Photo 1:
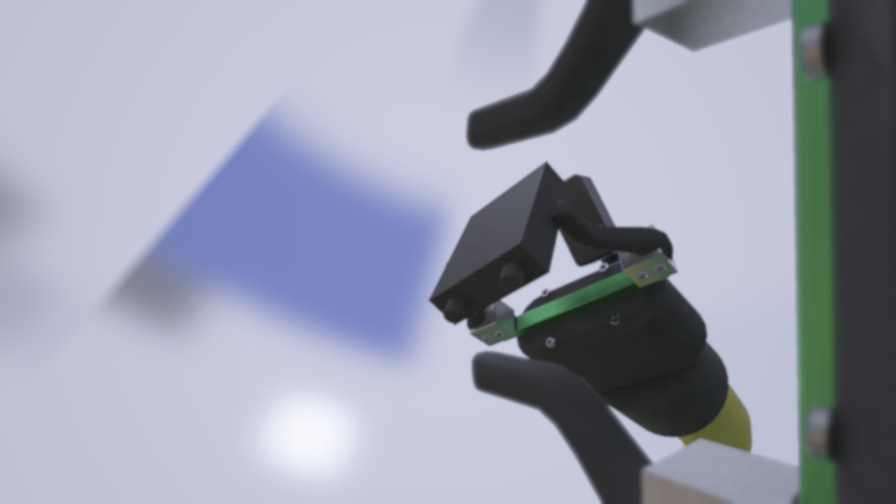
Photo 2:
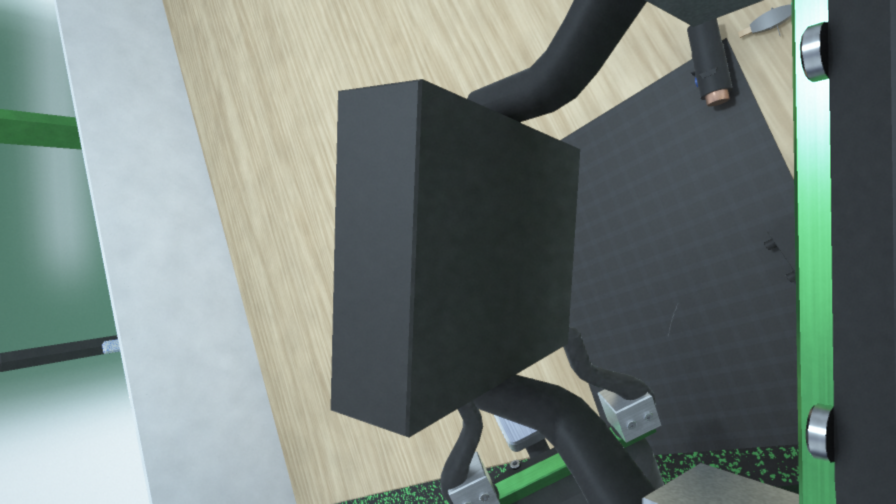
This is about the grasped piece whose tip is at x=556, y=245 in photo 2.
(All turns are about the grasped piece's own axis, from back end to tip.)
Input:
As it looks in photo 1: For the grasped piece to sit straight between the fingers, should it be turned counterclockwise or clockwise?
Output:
Clockwise

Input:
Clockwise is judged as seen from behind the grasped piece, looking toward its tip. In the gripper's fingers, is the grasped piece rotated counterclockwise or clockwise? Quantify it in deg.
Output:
Clockwise, 5°

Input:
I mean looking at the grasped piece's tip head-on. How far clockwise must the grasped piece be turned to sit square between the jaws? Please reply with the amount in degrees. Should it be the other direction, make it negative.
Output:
+5
